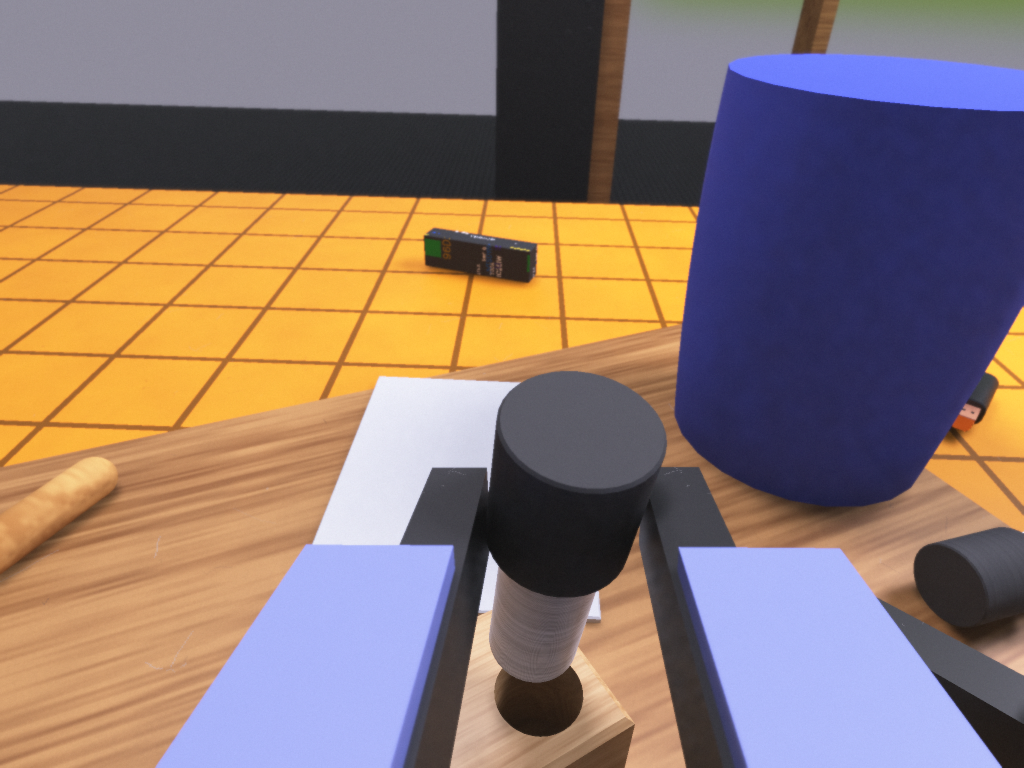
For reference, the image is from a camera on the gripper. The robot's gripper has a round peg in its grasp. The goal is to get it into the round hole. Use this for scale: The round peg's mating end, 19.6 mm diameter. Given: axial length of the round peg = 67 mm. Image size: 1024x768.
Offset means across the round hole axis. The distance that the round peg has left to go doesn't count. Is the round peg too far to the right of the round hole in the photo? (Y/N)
N
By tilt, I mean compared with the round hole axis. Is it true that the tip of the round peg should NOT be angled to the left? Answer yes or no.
yes
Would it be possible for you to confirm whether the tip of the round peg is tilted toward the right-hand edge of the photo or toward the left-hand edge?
It is tilted toward the left-hand edge.
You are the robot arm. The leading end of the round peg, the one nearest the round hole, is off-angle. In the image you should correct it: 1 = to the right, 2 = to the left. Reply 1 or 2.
1
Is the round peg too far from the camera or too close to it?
Too far from the camera, by 4 mm.
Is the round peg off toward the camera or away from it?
away
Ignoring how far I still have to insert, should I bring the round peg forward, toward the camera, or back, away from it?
I should bring it forward.
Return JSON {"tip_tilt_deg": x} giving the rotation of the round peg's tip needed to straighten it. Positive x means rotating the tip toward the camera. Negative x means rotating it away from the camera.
{"tip_tilt_deg": 7}
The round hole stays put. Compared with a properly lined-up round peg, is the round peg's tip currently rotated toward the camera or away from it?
The tip is rotated 7° away from the camera.
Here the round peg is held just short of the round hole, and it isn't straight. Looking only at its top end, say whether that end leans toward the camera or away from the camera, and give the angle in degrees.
Toward the camera, 7°
